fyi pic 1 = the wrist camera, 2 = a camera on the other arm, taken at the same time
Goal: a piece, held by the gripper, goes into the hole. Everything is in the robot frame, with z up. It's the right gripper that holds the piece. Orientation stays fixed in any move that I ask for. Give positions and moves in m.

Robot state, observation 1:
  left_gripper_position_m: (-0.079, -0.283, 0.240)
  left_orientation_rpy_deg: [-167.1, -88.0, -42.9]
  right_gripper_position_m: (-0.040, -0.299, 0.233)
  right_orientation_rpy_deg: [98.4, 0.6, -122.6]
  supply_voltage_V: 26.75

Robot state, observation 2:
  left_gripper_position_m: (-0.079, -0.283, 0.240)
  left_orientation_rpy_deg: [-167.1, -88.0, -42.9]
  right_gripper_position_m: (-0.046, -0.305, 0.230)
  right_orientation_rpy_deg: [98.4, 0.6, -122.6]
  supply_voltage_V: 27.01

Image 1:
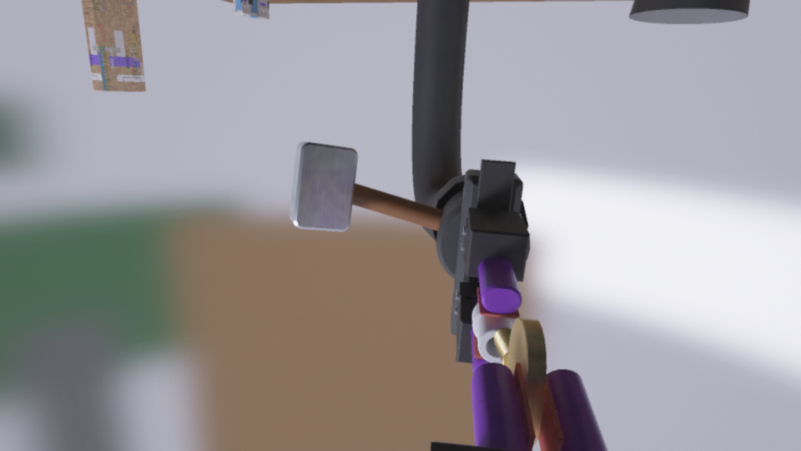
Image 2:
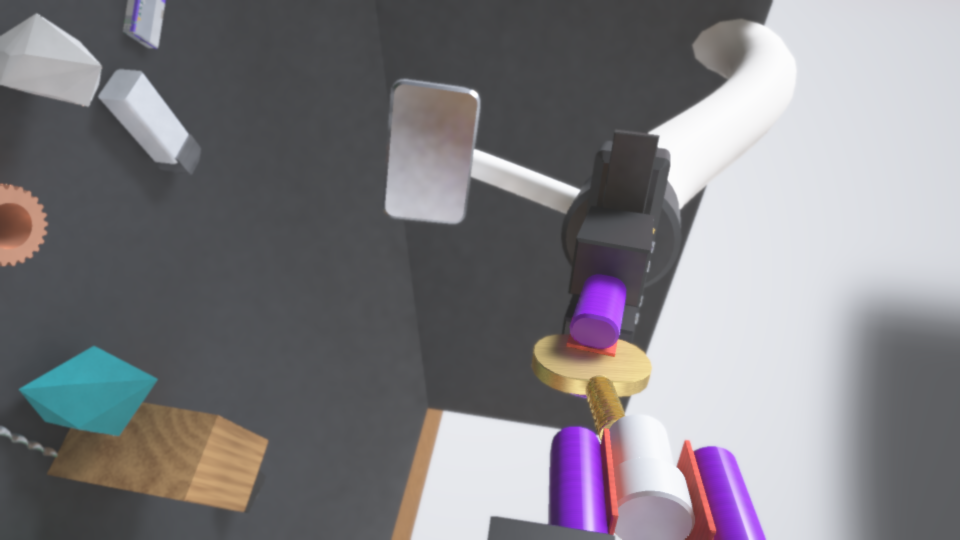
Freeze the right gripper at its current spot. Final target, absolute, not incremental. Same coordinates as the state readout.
(-0.046, -0.305, 0.230)
